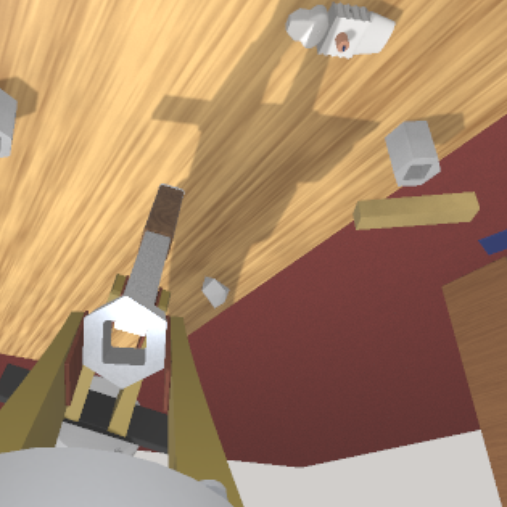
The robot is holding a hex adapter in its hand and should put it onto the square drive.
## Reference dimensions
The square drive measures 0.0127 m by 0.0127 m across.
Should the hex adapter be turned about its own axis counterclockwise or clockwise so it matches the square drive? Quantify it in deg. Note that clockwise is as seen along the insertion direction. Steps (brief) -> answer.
Across its leading end, its midline runs from (95, 328) to (163, 331)
Matched to the square drive, that would run from (97, 320) to (162, 339)
So it's rolled about 13° counterclockwise
=> 13 degrees clockwise
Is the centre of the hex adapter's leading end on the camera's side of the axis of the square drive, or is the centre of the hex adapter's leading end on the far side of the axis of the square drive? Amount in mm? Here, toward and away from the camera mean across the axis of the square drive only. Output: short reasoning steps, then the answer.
Leading end at (129, 329), square drive at (133, 319)
Gap along the axis ≈ 13.0 mm
Pushed straight on, it lands at (135, 310)
Its miss has a component of 9.1 px towards the camera
Scale that way ≈ 2.17 px/mm
Offset = 9.1 / 2.17 = 4.2 mm
=> 4.2 mm to the camera's side
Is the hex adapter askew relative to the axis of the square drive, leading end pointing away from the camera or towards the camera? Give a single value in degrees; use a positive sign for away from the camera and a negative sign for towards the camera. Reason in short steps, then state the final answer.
If it were straight, the hex adapter would be seen about 36° from end-on
It's seen about 8° from end-on
Its tail end leans 36 - 8 = 28° towards the camera, so its leading end points away from the camera
=> +28
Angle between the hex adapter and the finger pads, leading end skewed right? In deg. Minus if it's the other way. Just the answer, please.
0
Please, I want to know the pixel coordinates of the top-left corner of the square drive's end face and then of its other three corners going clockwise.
(120, 301), (152, 310), (145, 336), (113, 327)
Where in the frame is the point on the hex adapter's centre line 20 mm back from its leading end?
(126, 338)
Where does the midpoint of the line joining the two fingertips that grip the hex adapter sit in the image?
(127, 330)
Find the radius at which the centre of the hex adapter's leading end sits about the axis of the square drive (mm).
4.2
